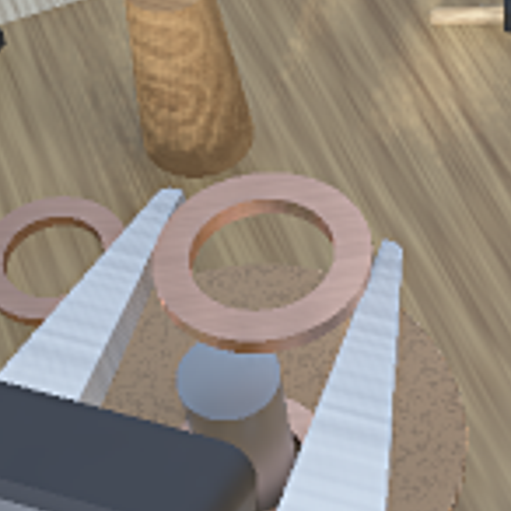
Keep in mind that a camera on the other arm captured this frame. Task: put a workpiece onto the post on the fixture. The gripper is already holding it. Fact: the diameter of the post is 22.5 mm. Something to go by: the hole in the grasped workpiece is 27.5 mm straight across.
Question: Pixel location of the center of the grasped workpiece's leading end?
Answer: (264, 267)
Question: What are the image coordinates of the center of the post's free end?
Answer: (228, 375)
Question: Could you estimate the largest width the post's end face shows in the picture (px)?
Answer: 105 px
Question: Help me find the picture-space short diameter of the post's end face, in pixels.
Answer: 87 px
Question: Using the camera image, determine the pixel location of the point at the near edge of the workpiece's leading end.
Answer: (283, 351)
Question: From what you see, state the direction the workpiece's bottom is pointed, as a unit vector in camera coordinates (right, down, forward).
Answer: [0.05, 0.52, 0.85]
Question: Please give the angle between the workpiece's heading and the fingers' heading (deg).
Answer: 94 degrees
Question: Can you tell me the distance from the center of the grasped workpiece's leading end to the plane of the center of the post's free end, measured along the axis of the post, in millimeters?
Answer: 37.6 mm
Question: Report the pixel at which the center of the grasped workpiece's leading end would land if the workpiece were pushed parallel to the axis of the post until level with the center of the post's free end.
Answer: (282, 374)
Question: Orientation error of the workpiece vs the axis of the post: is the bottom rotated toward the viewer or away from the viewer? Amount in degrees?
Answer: Toward, 4 degrees
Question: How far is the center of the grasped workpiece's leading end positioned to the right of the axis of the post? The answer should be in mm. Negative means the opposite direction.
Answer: 11.5
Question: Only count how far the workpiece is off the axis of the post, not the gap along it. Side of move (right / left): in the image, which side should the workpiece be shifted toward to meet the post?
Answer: Left
